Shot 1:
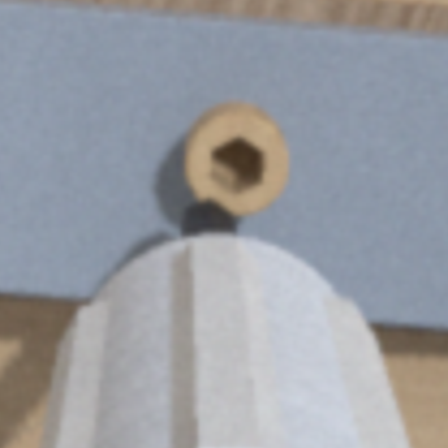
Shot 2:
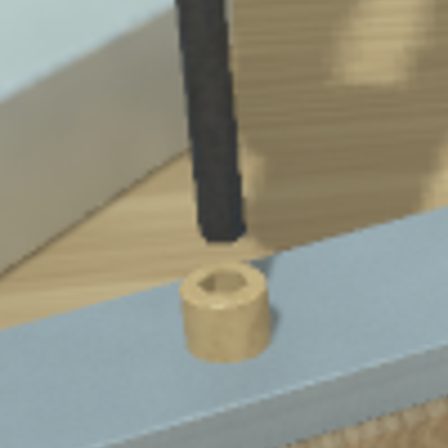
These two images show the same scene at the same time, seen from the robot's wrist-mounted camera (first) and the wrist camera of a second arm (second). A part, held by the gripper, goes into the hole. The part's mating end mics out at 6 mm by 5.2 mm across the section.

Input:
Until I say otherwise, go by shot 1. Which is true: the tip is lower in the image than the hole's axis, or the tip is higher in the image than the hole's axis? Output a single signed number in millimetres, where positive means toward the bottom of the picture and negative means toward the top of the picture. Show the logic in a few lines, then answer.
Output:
Tip at [207, 224], hole at [237, 165]
Gap along the axis ≈ 3.0 mm
Pushed straight in, it lands at [206, 218]
Its miss has a component of 52.6 px toward the bottom of the picture
Scale that way ≈ 9.63 px/mm
Offset = 52.6 / 9.63 = 5.5 mm
=> 5.5
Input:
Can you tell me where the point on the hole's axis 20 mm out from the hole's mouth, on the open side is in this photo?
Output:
[244, 205]
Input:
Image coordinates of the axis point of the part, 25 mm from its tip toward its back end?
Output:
[211, 283]
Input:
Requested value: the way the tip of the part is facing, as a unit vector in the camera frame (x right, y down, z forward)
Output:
[0.00, -0.14, 0.99]
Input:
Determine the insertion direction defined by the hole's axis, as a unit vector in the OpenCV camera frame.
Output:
[-0.01, -0.14, 0.99]
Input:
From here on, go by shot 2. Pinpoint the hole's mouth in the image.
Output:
[222, 282]
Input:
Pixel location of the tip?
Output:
[222, 236]
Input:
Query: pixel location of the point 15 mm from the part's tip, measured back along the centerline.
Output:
[212, 127]
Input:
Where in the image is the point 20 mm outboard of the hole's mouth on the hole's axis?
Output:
[207, 135]
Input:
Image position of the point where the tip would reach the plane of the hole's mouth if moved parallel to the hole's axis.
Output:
[225, 257]
